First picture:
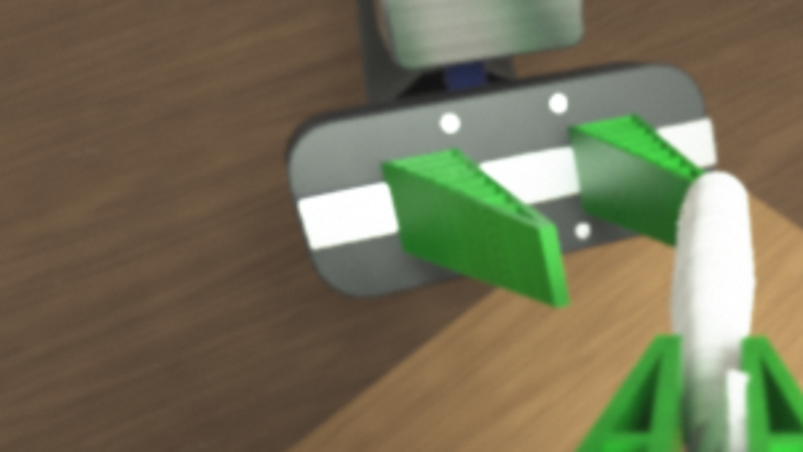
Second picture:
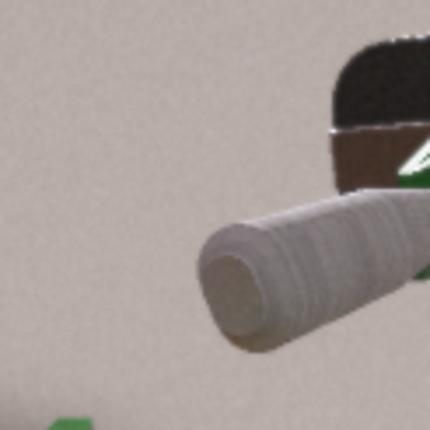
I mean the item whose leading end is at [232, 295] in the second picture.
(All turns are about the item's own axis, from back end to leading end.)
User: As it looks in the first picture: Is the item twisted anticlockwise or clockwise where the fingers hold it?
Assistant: clockwise
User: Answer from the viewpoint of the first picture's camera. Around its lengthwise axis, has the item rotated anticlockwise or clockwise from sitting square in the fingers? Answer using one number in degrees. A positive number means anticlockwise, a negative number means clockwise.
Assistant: -18
